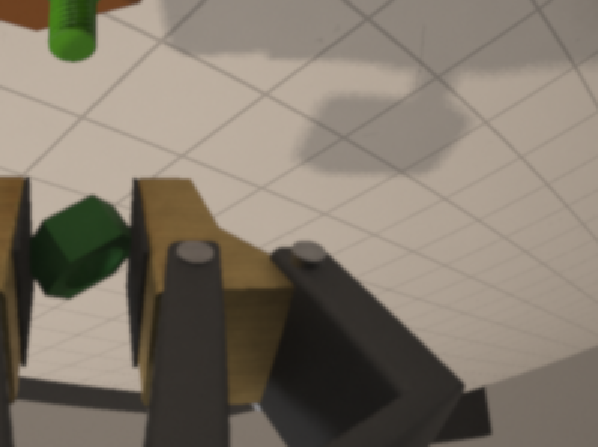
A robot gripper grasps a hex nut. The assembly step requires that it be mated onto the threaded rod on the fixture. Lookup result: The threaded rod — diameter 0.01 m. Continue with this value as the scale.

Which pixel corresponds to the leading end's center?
(67, 229)

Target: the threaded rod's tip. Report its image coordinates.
(72, 47)

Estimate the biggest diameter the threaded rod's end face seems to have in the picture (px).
49 px

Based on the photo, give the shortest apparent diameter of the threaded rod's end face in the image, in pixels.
33 px

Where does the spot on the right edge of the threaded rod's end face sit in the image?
(96, 47)

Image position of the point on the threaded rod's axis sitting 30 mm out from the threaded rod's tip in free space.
(69, 177)

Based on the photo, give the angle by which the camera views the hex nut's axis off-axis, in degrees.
67°

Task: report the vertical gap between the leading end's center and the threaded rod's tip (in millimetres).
37 mm

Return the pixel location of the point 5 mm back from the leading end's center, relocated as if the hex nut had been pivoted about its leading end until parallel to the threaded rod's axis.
(66, 256)

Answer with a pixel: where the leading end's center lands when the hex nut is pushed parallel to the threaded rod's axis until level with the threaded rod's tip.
(71, 63)

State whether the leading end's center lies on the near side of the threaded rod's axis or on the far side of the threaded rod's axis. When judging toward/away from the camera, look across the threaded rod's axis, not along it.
far side

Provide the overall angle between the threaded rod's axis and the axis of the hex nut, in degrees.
32°
